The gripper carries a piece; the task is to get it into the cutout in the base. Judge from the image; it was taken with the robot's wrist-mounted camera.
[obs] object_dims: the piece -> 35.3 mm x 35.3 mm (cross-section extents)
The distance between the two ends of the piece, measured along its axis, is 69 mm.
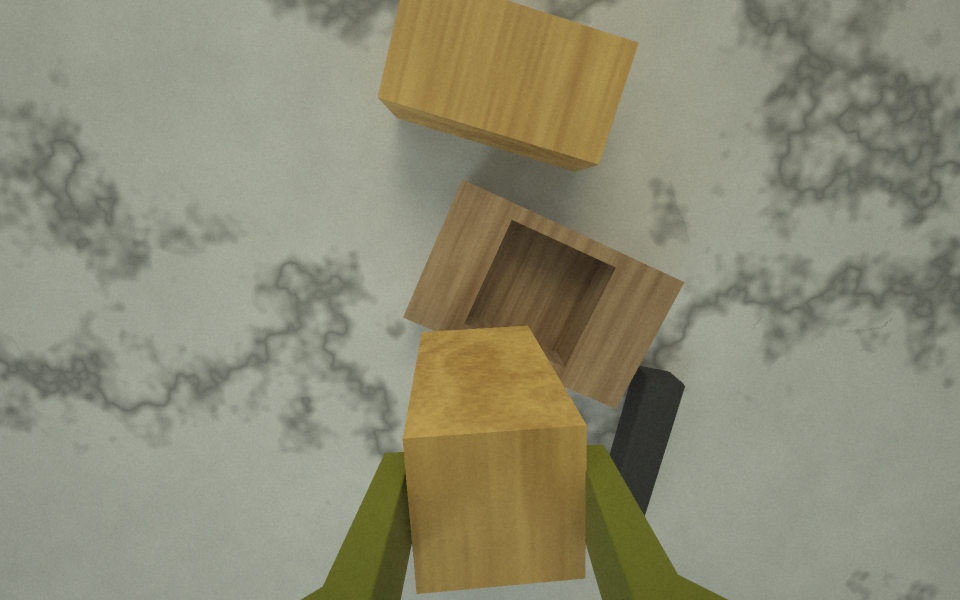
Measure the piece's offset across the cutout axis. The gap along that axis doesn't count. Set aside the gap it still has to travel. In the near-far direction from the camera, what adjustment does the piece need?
Move it nearer the camera.
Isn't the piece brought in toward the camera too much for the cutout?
No
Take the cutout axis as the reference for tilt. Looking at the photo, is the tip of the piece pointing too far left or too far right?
It's pointing too far left.
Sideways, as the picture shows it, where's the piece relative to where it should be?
Too far left
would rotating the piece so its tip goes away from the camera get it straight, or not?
yes
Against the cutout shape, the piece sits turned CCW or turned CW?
CCW
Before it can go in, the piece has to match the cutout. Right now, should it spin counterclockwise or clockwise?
clockwise
